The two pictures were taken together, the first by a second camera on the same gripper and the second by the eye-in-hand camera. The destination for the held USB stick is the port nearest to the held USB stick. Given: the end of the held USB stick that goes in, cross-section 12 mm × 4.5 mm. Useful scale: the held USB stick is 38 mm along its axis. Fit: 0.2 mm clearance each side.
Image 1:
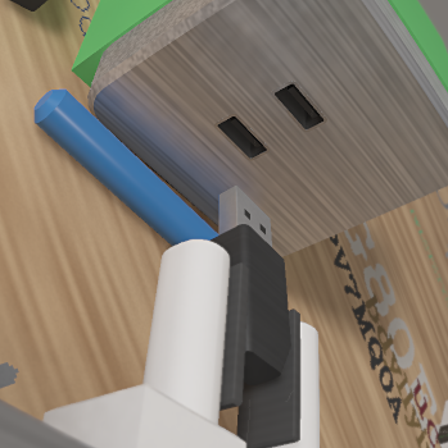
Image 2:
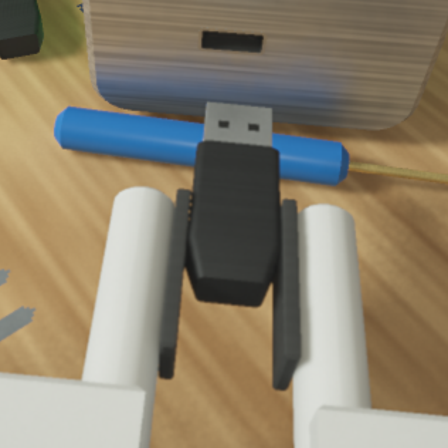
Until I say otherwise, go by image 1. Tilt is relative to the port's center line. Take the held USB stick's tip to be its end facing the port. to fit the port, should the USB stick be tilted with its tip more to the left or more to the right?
right
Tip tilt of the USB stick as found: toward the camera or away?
As found, the tip is tilted 3° away from the camera.
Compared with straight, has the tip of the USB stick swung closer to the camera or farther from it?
farther
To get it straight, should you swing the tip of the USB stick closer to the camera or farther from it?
closer
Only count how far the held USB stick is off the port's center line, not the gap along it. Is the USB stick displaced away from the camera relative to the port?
Yes
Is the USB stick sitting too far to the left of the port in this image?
No
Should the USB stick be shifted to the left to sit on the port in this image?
Yes
